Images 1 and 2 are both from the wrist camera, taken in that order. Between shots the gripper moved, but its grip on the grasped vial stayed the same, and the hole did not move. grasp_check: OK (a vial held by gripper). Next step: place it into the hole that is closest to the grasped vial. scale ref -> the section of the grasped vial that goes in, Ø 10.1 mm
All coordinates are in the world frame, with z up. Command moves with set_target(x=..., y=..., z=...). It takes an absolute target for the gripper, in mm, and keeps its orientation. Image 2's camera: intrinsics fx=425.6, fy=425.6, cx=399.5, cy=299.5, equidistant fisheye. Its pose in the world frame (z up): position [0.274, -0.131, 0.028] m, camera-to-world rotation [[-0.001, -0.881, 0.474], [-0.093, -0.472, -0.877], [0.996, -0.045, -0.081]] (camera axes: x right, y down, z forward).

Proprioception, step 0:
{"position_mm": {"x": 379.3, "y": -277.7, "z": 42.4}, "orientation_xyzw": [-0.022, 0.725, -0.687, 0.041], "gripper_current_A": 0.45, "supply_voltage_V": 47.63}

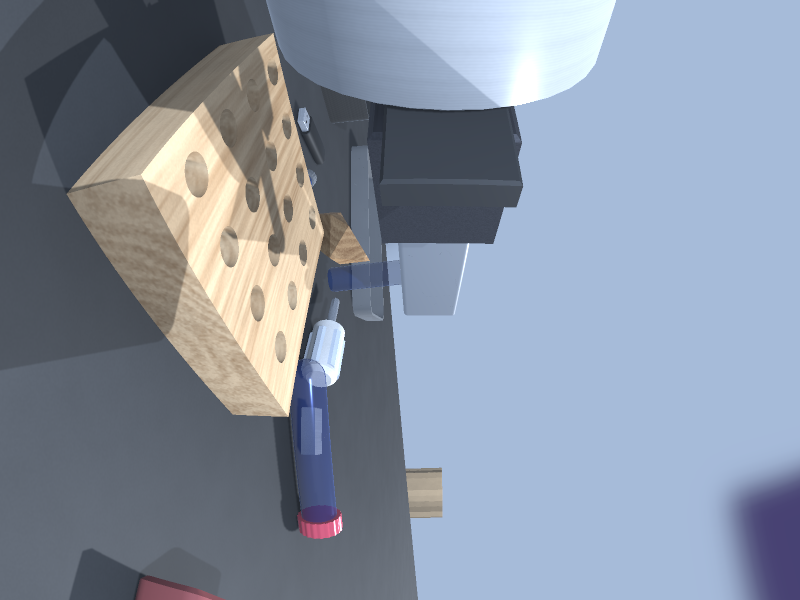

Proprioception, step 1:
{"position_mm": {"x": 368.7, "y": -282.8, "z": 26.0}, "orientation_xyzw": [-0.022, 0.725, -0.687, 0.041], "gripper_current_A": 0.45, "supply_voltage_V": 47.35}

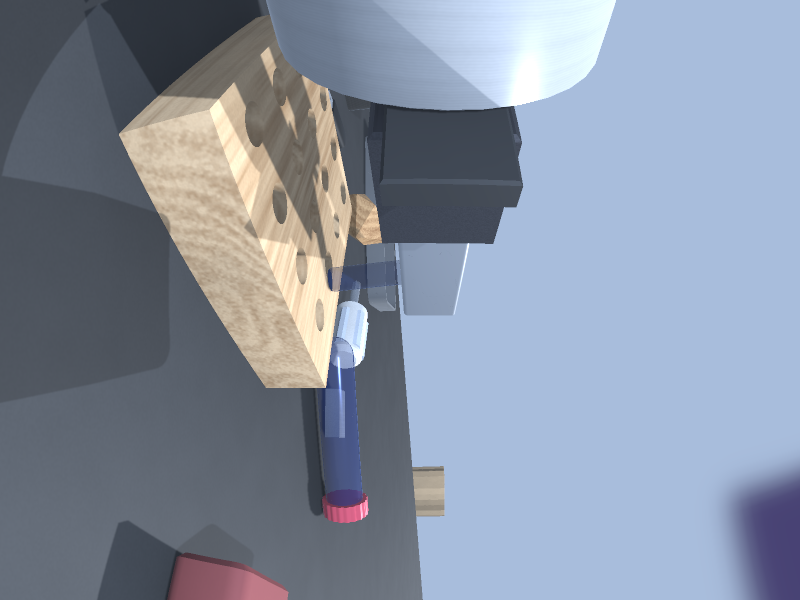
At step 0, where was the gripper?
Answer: {"x": 379.3, "y": -277.7, "z": 42.4}
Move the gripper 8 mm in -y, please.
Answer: set_target(x=368.7, y=-290.8, z=26.0)
